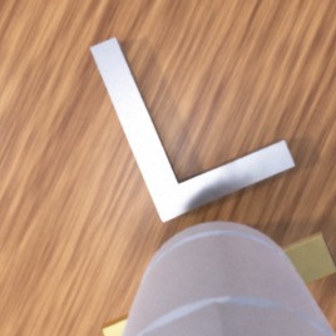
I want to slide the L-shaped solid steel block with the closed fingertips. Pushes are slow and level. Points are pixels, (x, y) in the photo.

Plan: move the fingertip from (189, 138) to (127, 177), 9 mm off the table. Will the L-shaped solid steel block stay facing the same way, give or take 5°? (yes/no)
yes
